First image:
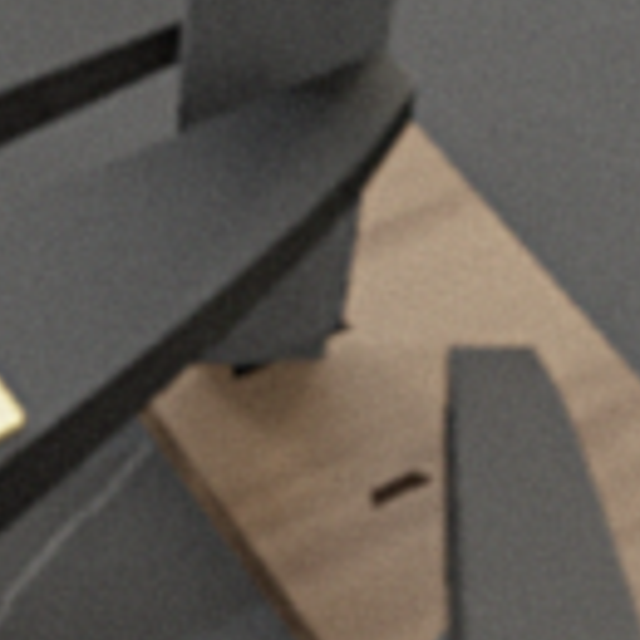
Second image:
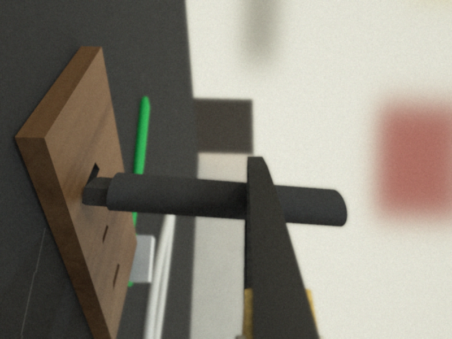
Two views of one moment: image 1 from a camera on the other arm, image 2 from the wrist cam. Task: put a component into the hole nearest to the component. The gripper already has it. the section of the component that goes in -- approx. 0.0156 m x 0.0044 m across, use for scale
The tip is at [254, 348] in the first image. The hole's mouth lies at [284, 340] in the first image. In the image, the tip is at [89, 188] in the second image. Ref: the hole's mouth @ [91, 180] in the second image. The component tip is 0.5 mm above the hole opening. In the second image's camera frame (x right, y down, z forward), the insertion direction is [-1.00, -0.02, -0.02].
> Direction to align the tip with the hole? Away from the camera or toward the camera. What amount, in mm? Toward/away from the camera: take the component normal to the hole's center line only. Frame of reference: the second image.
away, 3.0 mm
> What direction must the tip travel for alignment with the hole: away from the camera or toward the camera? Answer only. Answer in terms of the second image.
away
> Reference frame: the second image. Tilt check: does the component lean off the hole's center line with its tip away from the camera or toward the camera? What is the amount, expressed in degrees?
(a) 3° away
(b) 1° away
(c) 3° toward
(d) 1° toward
c
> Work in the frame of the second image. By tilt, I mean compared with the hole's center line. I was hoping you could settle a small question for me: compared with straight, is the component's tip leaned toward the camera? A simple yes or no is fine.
Yes
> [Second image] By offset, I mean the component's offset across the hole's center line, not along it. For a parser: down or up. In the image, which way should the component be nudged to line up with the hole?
up
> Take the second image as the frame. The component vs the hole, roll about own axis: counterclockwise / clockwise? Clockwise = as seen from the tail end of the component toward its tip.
clockwise
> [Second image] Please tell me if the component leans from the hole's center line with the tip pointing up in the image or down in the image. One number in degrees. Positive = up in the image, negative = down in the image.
+3
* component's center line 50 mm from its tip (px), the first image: [286, 32]
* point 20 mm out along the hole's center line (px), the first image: [290, 218]
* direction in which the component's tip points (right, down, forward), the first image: [-0.09, 0.55, 0.83]
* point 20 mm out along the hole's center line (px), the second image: [159, 182]
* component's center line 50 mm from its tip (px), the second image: [262, 201]
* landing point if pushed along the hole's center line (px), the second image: [87, 188]
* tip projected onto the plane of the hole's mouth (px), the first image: [254, 351]
